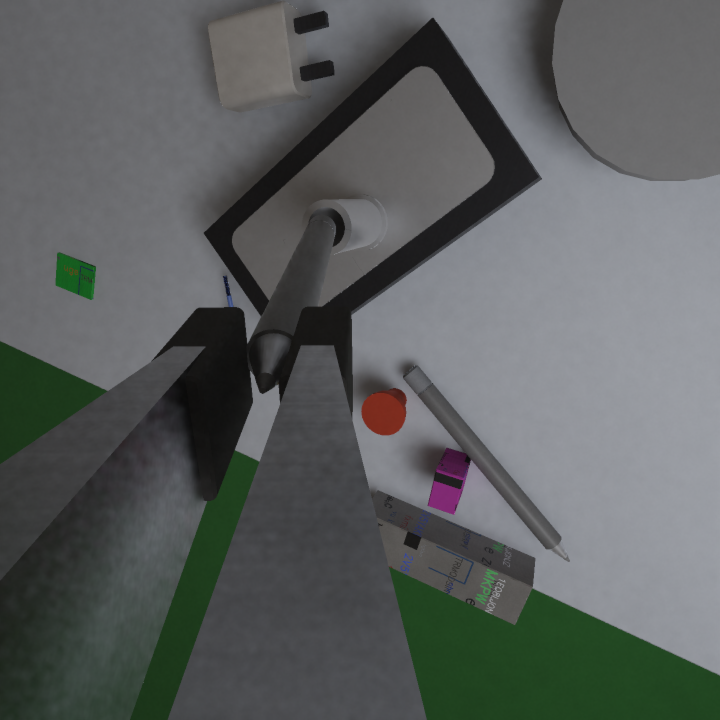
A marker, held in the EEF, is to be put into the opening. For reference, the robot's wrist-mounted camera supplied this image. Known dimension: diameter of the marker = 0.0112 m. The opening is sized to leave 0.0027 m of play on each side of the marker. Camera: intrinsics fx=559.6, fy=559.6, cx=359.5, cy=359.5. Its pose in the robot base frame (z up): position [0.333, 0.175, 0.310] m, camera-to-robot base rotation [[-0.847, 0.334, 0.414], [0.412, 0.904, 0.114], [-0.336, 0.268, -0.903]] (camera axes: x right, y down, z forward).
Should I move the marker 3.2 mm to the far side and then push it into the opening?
No. Swing the marker's rear end 10° toward the top of the picture and 18° to the far side, pivoting on its leading end. Then make that move, and slide it straight in.
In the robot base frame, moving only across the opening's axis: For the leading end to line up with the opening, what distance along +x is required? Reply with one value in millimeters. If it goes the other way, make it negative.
+3.0
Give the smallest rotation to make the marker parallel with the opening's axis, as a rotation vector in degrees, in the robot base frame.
[15, 14, 0]
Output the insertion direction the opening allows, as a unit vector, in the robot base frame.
[0.00, 0.00, -1.00]
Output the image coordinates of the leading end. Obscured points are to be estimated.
(322, 228)
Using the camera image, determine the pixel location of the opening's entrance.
(326, 227)
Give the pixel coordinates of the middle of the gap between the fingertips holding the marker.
(276, 357)
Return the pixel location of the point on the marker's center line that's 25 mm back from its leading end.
(317, 242)
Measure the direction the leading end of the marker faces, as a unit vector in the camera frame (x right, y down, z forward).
[0.01, -0.40, 0.91]
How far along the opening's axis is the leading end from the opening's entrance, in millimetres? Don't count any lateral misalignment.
11.6 mm
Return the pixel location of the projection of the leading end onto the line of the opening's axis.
(314, 229)
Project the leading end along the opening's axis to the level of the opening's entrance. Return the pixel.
(333, 227)
